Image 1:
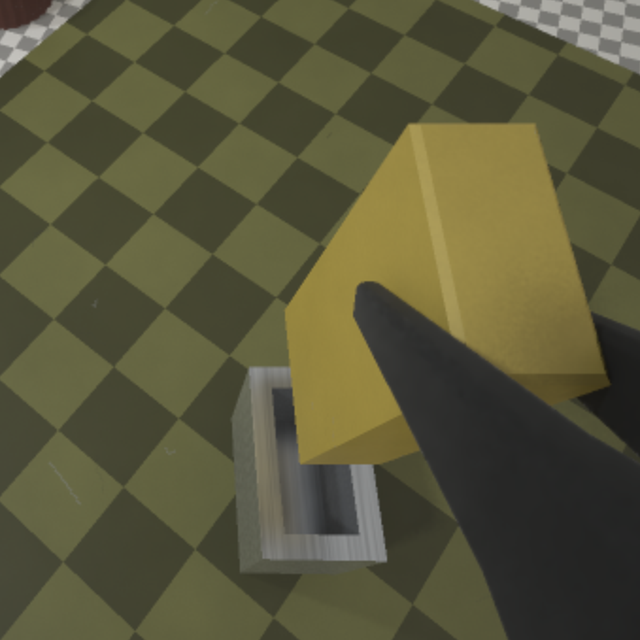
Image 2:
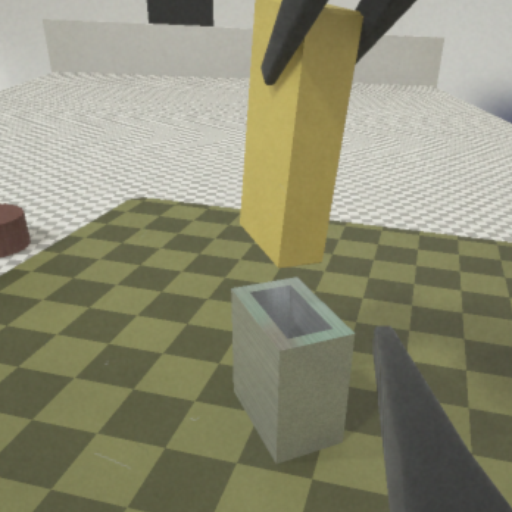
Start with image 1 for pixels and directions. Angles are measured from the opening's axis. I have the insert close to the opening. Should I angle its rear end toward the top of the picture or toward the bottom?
Top

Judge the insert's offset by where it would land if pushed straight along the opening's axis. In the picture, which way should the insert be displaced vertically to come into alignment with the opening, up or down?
Down

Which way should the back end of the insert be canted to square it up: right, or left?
It should be canted left.
